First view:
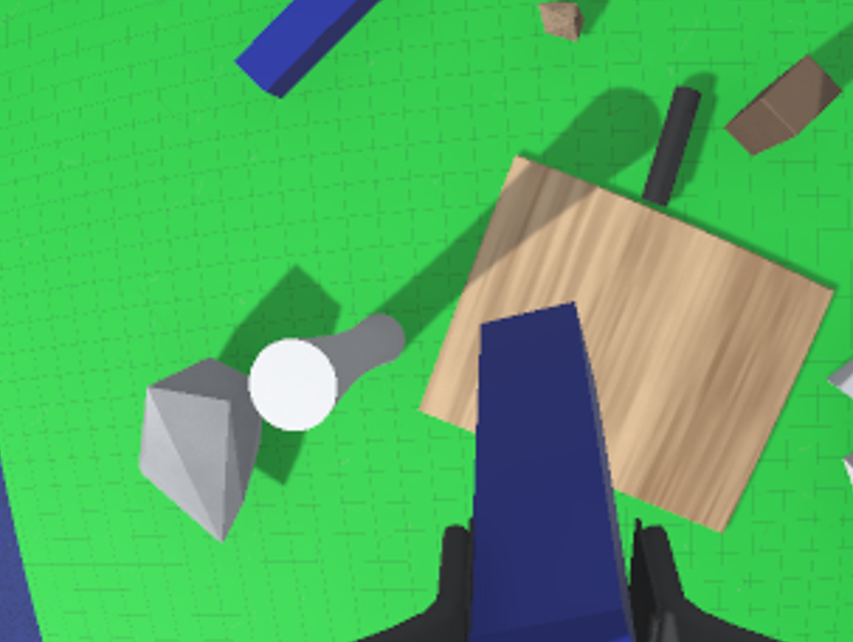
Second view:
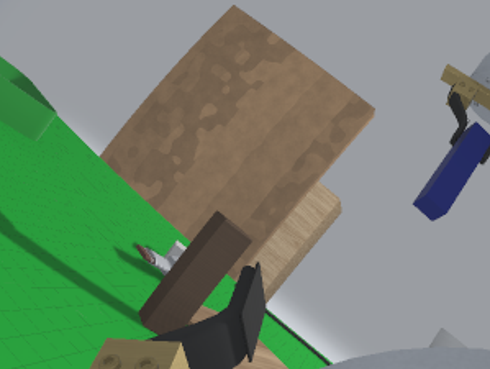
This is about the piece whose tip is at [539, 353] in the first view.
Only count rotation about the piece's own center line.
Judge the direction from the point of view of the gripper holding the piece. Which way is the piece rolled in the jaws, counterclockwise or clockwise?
counterclockwise
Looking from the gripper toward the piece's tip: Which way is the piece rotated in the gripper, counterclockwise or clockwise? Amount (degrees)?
15° counterclockwise
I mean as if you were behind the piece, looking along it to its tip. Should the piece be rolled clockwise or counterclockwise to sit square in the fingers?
clockwise
